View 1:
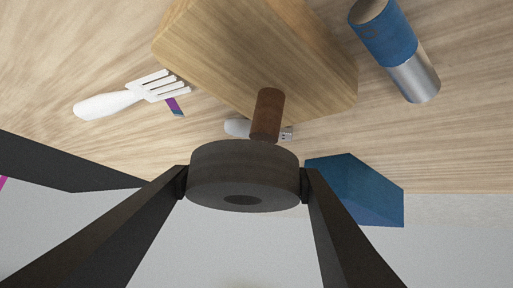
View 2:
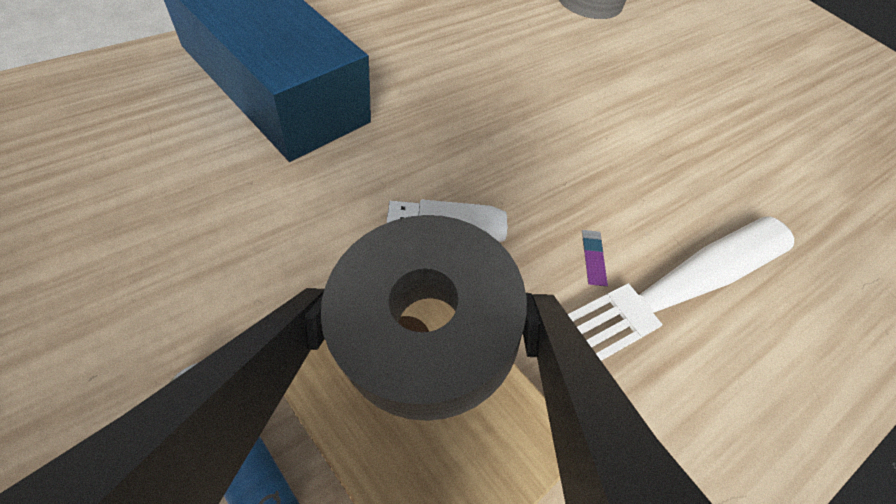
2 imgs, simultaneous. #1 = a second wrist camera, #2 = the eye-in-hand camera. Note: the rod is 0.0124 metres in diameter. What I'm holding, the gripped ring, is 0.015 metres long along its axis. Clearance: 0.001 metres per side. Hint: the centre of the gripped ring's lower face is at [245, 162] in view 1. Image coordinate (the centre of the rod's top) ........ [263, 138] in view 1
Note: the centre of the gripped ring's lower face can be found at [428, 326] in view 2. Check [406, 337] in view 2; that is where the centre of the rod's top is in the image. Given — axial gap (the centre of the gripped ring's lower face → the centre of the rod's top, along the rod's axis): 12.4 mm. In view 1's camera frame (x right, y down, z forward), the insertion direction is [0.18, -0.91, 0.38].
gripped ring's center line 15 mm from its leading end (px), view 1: [242, 200]
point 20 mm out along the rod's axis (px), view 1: [254, 184]
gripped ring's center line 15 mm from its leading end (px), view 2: [423, 299]
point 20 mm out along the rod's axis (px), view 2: [409, 301]
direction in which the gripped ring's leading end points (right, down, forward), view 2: [0.04, 0.51, 0.86]
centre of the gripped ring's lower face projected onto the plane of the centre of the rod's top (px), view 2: [425, 347]
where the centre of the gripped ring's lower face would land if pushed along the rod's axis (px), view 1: [251, 134]
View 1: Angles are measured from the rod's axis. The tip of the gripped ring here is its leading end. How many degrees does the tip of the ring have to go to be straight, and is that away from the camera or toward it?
4°, toward the camera
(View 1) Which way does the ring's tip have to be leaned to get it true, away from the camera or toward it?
Toward
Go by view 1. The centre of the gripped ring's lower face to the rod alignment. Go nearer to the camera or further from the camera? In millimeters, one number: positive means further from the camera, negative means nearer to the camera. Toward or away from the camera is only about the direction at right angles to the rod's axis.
1.4
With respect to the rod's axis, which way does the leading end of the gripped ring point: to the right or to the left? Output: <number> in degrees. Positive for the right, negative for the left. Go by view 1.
-8
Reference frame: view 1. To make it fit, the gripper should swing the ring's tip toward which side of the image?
Right
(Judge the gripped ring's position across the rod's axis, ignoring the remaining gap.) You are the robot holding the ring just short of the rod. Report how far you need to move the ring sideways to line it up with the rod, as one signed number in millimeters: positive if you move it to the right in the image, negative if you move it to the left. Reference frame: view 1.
+5.2 mm
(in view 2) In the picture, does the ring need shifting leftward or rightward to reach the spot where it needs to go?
It needs shifting leftward.
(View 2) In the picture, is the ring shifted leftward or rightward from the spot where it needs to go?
It's shifted rightward.
